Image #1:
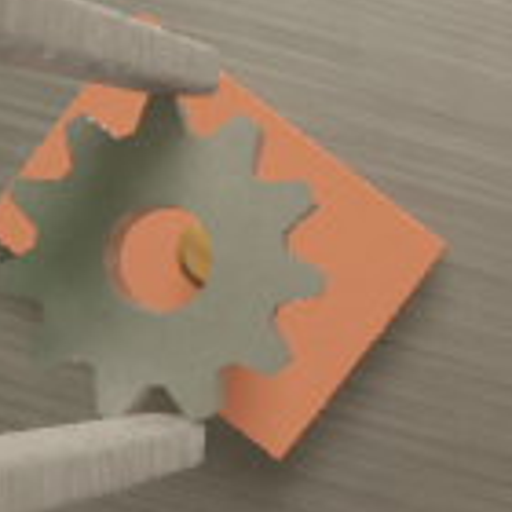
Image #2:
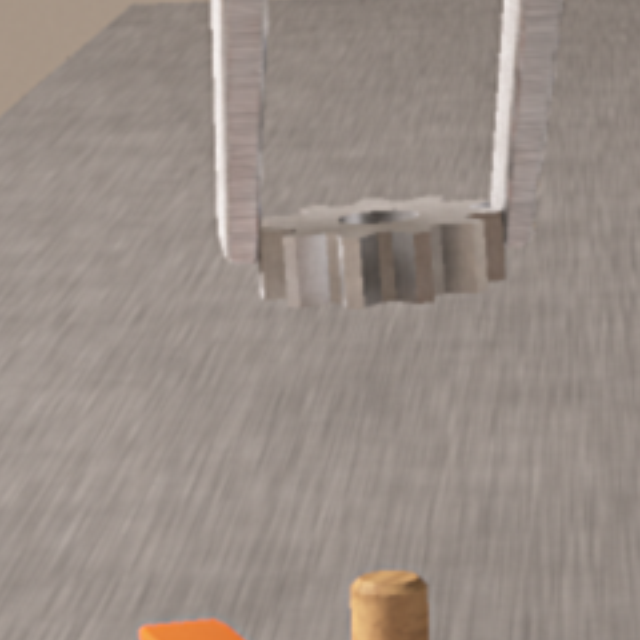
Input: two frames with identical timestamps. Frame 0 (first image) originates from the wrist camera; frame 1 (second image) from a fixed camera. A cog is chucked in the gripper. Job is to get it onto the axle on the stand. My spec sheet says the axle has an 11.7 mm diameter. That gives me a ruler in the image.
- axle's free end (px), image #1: [213, 253]
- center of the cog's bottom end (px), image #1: [170, 260]
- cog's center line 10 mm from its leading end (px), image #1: [157, 257]
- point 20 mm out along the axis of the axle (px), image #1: [199, 254]
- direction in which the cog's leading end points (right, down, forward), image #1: [0.10, 0.03, 0.99]
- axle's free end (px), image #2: [389, 577]
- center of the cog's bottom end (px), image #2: [383, 285]
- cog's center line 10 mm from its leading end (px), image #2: [378, 219]
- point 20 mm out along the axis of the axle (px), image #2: [384, 447]
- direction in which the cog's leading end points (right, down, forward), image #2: [0.09, 0.98, 0.20]
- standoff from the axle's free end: 45 mm
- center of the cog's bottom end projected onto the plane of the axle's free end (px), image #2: [393, 577]
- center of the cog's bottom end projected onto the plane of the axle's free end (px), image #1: [209, 256]
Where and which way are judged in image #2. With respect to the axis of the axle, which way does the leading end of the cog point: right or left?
right
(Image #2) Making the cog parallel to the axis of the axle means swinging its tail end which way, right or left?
right
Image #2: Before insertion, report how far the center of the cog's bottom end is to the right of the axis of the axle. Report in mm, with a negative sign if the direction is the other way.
1
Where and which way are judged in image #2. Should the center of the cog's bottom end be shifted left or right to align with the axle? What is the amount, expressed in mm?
1 mm left
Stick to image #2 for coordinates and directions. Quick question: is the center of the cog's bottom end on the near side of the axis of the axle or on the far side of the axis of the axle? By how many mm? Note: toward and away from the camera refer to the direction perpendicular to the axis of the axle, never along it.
1 mm to the near side
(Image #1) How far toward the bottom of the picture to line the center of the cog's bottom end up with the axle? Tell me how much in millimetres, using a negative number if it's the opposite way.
-1
